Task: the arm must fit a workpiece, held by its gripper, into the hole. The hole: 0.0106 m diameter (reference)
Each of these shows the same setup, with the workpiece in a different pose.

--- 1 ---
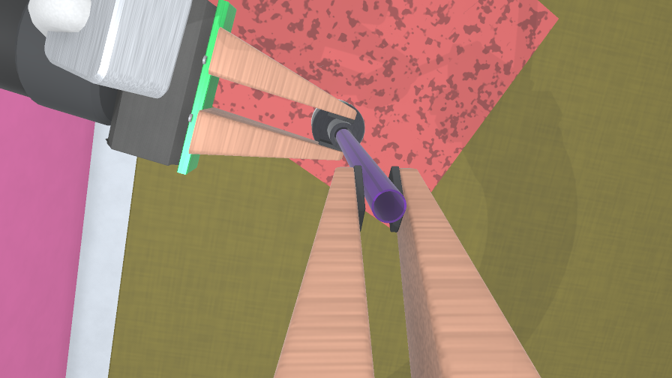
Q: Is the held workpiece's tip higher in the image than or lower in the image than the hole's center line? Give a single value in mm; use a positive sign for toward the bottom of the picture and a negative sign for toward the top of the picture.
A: 0.0
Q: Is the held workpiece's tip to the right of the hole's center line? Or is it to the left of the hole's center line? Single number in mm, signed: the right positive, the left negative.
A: 0.0
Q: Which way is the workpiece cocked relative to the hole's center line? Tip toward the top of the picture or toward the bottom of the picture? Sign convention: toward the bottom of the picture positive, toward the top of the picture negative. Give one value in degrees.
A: 0
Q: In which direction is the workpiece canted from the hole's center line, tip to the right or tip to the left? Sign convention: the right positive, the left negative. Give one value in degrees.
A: 0
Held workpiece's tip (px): (343, 136)
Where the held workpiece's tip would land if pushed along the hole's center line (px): (343, 136)
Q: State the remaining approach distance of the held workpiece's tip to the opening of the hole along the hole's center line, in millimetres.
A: Can't tell exactly from nearly end-on: probably 0 to 25 mm. A look from the side would settle it.

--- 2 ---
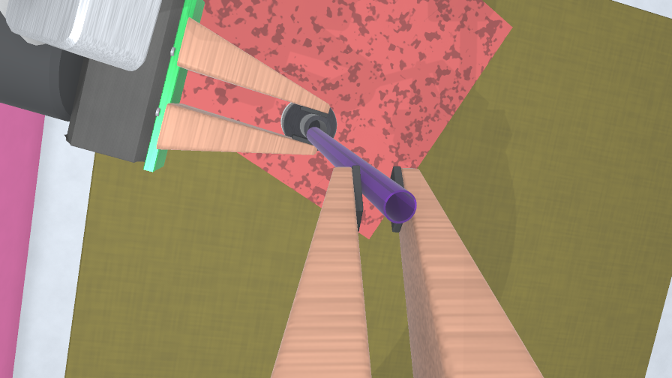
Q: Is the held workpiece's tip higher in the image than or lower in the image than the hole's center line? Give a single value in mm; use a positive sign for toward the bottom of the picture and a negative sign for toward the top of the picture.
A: 3.0
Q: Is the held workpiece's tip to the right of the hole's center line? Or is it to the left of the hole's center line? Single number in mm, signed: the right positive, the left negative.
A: -2.3
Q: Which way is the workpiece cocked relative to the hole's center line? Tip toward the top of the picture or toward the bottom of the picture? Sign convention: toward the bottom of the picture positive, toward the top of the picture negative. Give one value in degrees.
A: -3
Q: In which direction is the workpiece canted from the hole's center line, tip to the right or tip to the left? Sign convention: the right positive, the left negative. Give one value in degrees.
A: -2
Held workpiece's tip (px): (314, 134)
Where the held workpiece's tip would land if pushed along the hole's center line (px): (313, 134)
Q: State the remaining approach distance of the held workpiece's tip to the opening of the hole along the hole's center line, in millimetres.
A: Can't tell exactly from nearly end-on: probably 0 to 25 mm. A look from the side would settle it.

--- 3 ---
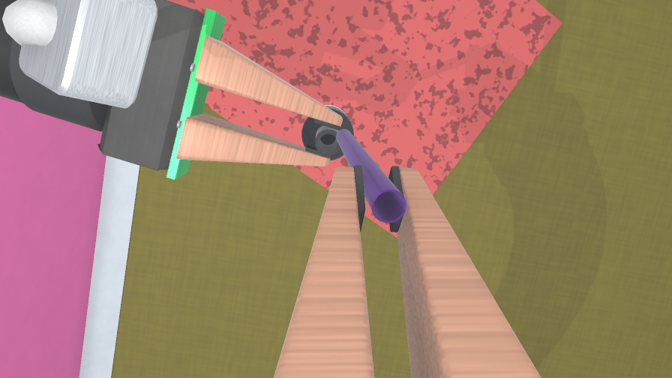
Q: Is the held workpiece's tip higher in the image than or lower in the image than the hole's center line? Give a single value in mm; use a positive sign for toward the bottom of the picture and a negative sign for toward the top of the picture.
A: -4.0
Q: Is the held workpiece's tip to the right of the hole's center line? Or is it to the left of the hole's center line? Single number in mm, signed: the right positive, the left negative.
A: 8.9
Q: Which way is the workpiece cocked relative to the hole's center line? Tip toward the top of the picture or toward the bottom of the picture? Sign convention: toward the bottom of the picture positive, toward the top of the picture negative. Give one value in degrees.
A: 0
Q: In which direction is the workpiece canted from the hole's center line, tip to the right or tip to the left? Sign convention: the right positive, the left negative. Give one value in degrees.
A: -2
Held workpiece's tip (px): (343, 136)
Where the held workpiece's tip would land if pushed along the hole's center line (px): (343, 135)
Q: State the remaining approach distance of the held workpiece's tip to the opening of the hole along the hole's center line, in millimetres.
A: Can't tell exactly from nearly end-on: probably 0 to 26 mm. A look from the side would settle it.

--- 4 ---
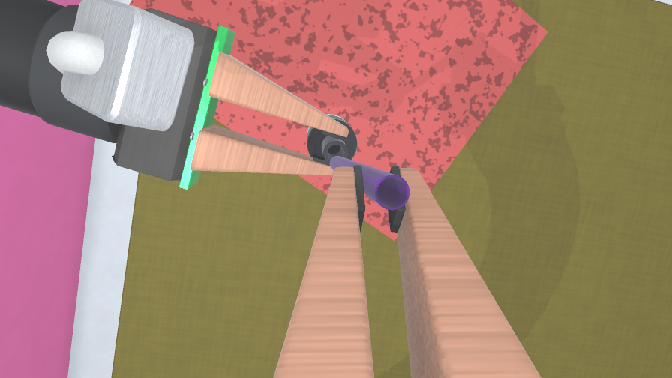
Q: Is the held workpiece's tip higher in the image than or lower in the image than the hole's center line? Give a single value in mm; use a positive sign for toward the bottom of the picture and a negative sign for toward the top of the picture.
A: 3.1
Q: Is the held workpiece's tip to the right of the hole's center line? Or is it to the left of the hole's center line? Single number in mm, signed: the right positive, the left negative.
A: -0.3
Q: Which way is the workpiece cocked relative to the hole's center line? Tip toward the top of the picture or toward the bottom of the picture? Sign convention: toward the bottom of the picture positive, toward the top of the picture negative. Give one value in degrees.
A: 8
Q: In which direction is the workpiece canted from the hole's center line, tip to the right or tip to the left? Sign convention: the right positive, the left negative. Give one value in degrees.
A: -2
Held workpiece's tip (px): (337, 163)
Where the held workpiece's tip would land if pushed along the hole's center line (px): (335, 158)
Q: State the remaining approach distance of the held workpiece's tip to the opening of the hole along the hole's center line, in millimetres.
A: Can't tell exactly from nearly end-on: probably 12 to 40 mm. A look from the side would settle it.

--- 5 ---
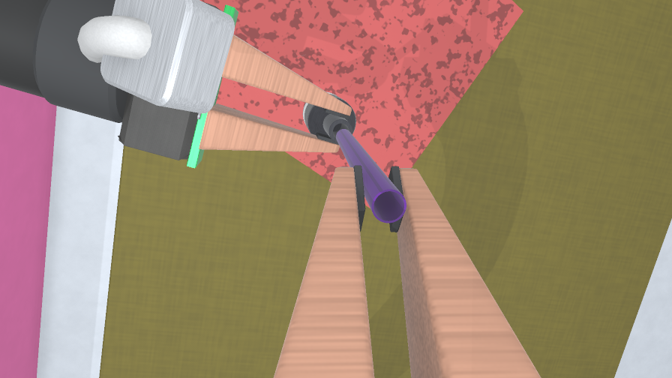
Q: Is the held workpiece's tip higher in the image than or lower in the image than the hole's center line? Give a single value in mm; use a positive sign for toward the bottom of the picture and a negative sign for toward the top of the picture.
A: -2.2
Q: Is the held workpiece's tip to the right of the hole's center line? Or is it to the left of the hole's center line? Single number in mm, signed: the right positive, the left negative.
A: -3.3
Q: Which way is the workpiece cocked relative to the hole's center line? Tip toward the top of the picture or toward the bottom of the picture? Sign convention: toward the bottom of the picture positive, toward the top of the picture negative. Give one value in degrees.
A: 3
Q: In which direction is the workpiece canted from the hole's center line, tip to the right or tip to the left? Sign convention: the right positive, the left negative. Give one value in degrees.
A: 5
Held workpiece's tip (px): (343, 136)
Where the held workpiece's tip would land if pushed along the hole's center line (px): (336, 128)
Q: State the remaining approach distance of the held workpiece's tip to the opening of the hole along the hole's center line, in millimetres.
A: Can't tell exactly from nearly end-on: probably 25 to 54 mm. A look from the side would settle it.

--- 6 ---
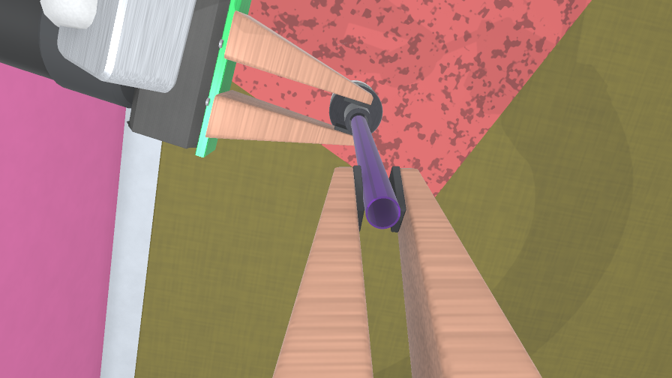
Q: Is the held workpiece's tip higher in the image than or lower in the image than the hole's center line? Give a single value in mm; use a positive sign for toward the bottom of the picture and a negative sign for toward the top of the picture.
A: 0.4
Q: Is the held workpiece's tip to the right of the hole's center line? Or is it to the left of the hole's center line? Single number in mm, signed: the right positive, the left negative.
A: 0.0
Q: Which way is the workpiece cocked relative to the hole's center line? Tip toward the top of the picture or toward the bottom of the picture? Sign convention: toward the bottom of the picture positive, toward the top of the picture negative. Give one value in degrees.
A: 0
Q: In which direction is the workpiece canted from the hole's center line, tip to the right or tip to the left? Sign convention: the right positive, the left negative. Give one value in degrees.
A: 0
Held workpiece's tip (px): (358, 123)
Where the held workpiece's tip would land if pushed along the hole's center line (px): (358, 122)
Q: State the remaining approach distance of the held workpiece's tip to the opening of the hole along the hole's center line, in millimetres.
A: Can't tell exactly from nearly end-on: probably 0 to 24 mm. A look from the side would settle it.

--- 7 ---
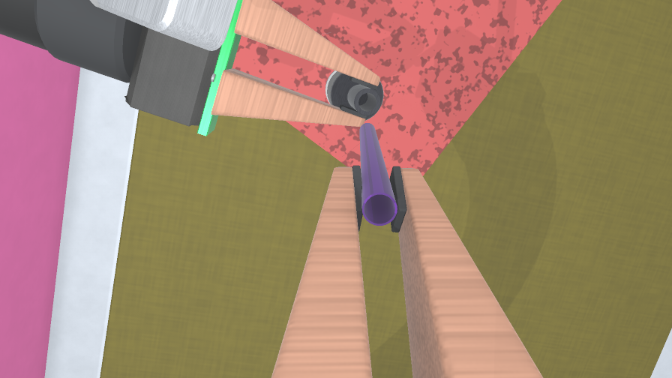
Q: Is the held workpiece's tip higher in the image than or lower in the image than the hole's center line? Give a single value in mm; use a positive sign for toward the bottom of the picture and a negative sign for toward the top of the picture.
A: 15.3
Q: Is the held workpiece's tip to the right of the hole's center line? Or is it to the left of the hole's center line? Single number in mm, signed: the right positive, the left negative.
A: -1.1
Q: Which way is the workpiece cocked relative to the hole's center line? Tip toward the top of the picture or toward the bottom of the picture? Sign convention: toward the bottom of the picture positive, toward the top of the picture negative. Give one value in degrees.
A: 2
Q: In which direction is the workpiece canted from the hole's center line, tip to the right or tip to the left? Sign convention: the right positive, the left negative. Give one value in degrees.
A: 8
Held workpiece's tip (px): (367, 130)
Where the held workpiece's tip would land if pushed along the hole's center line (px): (365, 128)
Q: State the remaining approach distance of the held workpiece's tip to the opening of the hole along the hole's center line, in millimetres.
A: Can't tell exactly from nearly end-on: probably 3 to 30 mm. A look from the side would settle it.

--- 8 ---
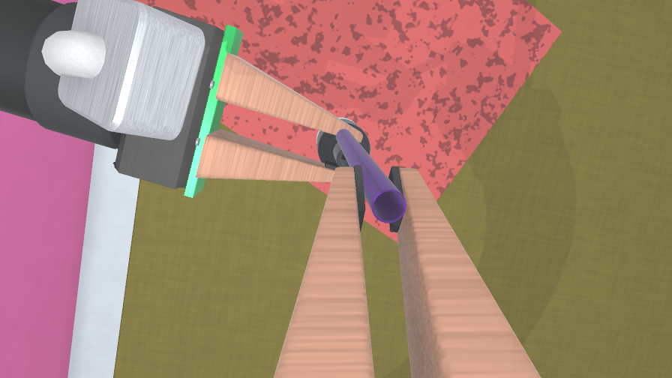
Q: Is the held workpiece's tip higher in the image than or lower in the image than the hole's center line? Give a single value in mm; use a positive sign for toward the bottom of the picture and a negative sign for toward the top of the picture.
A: -13.6
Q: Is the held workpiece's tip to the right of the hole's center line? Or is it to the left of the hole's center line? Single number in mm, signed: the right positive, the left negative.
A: -3.7
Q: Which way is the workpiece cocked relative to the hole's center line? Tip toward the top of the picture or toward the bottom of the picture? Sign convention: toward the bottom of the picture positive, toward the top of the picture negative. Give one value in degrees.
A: 0
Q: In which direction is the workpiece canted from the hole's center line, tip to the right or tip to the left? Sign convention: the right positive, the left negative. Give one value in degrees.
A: 0
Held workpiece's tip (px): (343, 136)
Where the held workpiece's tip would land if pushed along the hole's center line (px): (343, 136)
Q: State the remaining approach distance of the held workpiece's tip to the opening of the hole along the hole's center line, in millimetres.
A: Can't tell exactly from nearly end-on: probably 0 to 22 mm. A look from the side would settle it.
